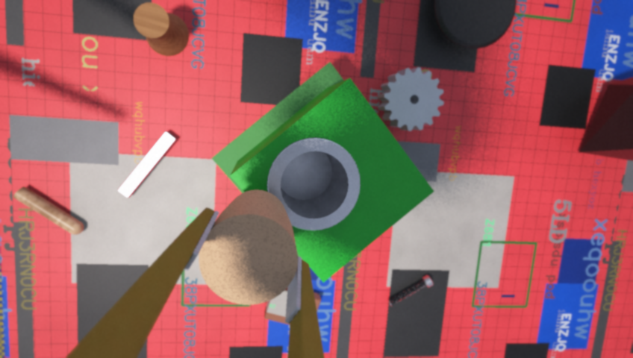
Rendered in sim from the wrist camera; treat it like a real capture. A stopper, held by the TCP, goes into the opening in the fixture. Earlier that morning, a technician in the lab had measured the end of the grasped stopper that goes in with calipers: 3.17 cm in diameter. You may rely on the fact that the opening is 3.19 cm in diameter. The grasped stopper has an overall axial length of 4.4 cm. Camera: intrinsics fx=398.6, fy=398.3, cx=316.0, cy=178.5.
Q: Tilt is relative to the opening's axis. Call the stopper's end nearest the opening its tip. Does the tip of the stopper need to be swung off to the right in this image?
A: No.

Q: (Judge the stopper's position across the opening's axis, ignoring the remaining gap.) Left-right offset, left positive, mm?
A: 26.9 mm

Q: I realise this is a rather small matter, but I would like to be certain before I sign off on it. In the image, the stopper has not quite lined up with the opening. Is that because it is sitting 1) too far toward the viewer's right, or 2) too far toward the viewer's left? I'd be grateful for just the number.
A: 2

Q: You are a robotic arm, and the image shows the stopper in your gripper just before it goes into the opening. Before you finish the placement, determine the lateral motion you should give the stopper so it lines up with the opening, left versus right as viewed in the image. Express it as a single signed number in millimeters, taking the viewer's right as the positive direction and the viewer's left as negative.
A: +26.9 mm

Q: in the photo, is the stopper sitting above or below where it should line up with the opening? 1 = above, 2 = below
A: 2

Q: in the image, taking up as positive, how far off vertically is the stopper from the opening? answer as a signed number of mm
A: -13.6 mm

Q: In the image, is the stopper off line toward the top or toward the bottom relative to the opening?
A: Toward the bottom

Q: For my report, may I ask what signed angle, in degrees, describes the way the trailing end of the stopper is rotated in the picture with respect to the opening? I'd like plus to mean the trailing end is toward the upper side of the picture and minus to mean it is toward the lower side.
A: -4.8°

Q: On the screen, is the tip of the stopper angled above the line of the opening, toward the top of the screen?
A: Yes
